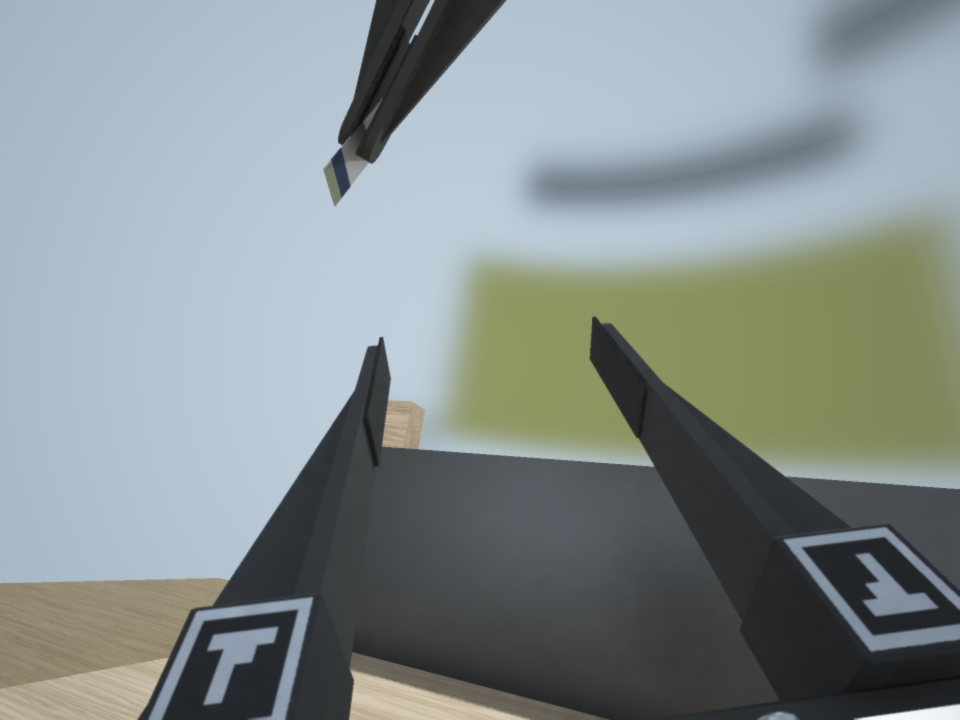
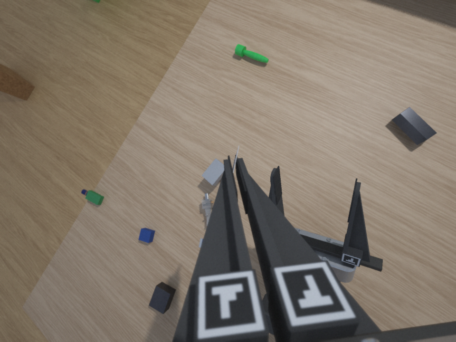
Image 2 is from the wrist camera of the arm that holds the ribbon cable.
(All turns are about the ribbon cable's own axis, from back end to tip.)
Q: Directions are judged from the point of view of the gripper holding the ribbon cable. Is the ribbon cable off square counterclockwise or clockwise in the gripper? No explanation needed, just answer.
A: Clockwise

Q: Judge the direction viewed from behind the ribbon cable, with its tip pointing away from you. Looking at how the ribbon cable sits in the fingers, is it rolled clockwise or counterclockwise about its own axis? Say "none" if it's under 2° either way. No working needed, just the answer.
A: Clockwise
